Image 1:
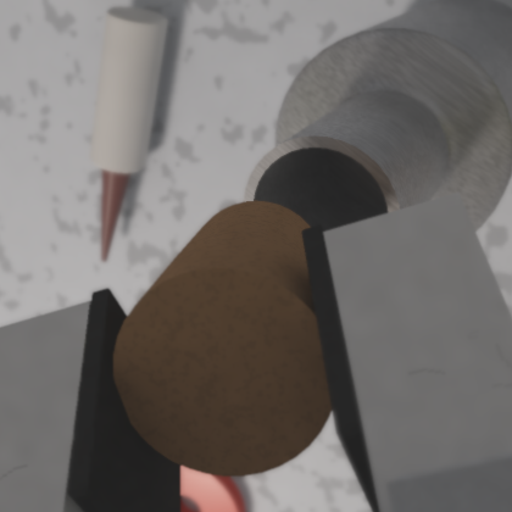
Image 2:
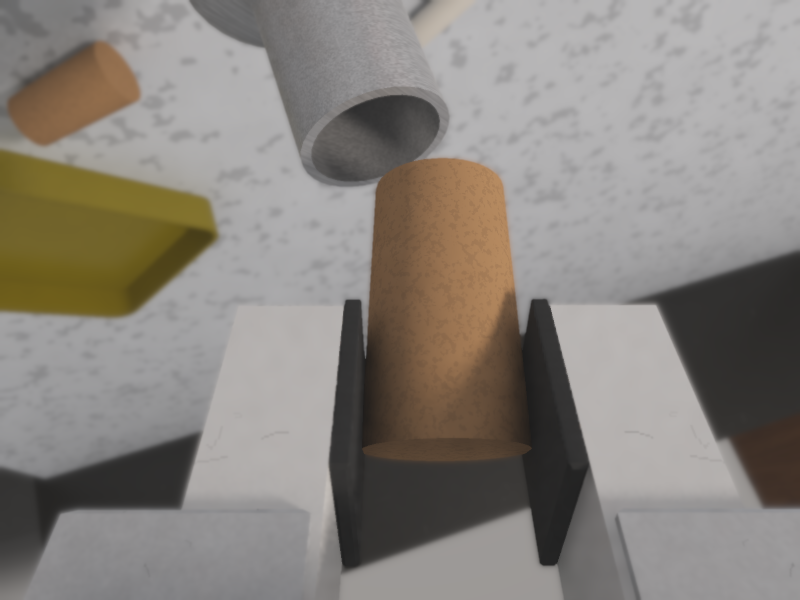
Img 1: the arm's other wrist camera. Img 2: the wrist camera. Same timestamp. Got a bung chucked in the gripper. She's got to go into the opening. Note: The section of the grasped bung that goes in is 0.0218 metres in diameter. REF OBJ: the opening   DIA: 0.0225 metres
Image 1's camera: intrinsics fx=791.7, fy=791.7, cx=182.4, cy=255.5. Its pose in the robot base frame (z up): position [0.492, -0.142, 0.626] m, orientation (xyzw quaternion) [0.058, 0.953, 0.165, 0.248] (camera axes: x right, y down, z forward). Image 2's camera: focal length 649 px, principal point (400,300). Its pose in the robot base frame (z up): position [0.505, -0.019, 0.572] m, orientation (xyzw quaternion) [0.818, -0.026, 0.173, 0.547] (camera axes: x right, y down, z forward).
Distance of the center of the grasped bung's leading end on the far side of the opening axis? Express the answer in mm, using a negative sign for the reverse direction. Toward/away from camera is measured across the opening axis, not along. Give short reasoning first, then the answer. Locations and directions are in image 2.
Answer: Image 2: tip at (439,193), opening at (376,141)
Image 1: tip at (256,266), opening at (318,216)
Let g be the gap along the axis, d the offset away from image 2's camera, and s the offset to the right in image 2
s ≈ 6.5 mm
In image 2 it looks 10.8 mm out along the axis: 0.83 g + 0.55 d - 0.02 s = 10.8
In image 1 it looks -1.0 mm across the axis (down is positive): -0.95 d - 0.3 s = -1.0
Solving: g = 13.8 mm, d = -1.0 mm
Final answer: -1.0
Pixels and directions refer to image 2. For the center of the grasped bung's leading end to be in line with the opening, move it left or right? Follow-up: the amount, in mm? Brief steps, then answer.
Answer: Tip at (439,193), opening at (376,141)
Gap along the axis ≈ 13.8 mm
Pushed straight in, it lands at (411,123)
Its miss has a component of 39.0 px right
Scale that way ≈ 6.04 px/mm
Offset = 39.0 / 6.04 = 6.5 mm
Final answer: 6.5 mm left
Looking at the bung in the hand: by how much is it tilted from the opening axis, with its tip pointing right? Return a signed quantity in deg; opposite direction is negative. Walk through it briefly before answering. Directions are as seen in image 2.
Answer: Tip at (439,193)
30 mm back along its center line: (443,379)
If it were straight, that would be at (509,368)
The difference has a component of 64.8 px left
At about 7.07 px/mm, that's 64.8 / 7.07 = 9.2 mm
Its rear end leans asin(9.2 / 30) = 18° that way, so its tip points right
Final answer: 18
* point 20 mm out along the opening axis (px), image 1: (273,259)
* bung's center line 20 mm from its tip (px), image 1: (242,311)
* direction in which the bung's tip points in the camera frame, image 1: [0.17, -0.27, 0.95]
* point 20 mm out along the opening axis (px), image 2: (414,244)
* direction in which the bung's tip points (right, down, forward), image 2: [0.00, -0.94, 0.35]
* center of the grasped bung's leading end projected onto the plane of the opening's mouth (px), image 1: (288,236)
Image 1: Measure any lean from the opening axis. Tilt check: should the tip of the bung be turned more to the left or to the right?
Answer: right
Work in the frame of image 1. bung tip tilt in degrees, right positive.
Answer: -17
